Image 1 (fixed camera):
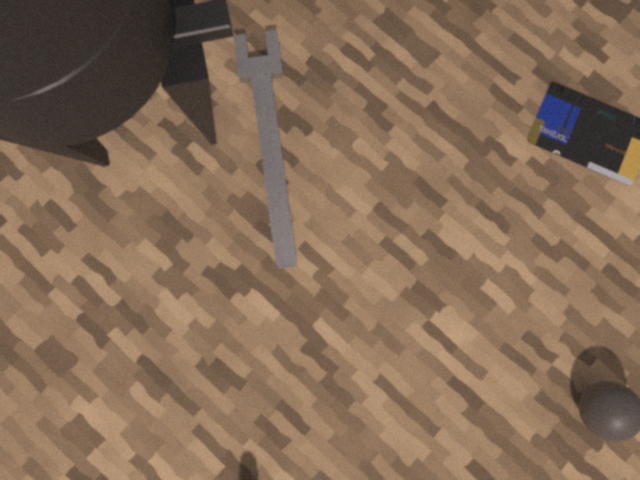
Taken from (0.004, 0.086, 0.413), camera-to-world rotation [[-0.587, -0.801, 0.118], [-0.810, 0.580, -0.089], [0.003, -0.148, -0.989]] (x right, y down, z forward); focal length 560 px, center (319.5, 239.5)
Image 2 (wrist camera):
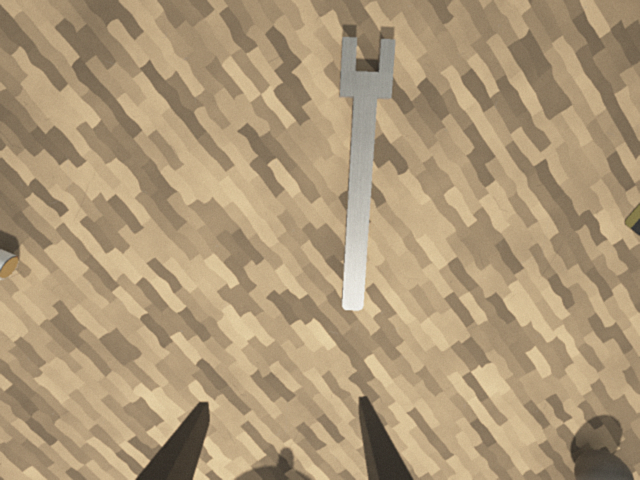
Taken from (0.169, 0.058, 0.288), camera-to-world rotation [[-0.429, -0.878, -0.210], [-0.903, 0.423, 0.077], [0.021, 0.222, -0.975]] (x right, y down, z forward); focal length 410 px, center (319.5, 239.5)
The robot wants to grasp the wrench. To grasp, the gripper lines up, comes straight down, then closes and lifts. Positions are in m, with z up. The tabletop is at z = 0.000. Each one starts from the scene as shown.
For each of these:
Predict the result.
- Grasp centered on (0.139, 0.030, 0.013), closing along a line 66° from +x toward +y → The fingers miss it, and close on air.
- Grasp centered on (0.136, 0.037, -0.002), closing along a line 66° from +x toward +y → A finger hits the table on the way in.
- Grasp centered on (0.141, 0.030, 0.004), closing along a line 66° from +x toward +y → It's held firmly, and lifts cleanly.
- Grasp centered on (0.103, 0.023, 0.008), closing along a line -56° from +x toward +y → The fingers miss it, and close on air.
